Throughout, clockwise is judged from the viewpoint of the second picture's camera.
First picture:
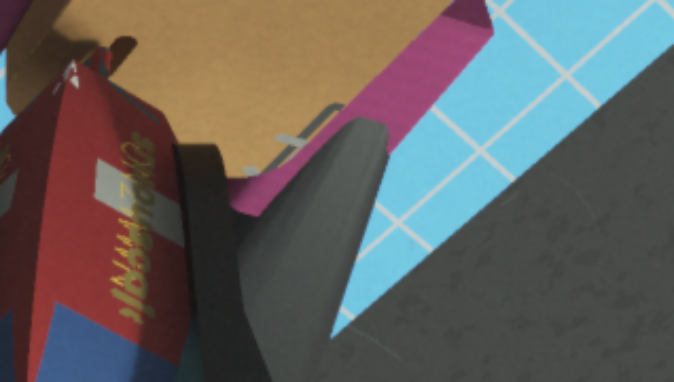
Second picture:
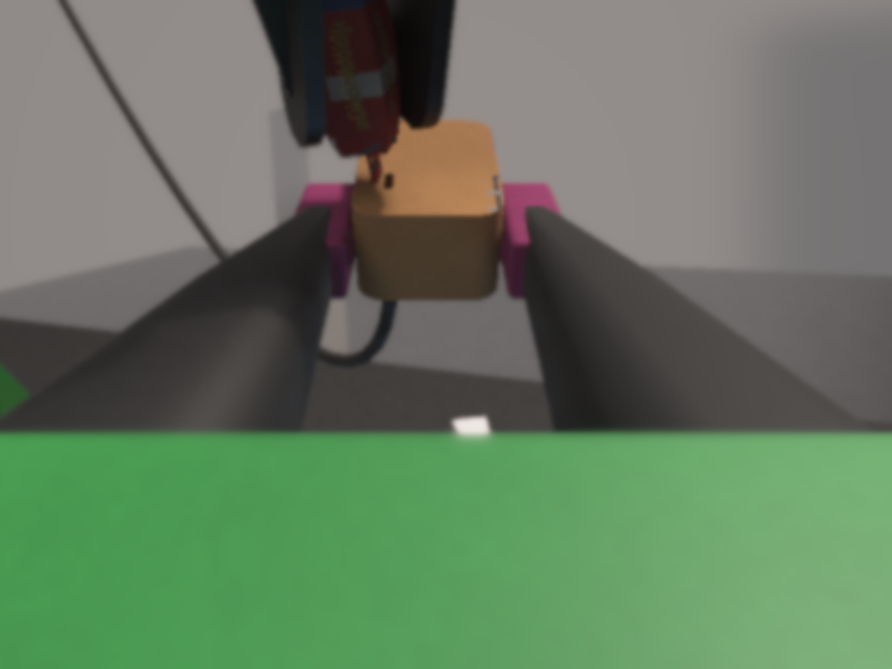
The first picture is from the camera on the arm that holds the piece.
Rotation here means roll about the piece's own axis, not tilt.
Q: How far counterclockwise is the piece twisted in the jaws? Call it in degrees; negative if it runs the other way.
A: -33

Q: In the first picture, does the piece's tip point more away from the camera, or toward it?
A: away
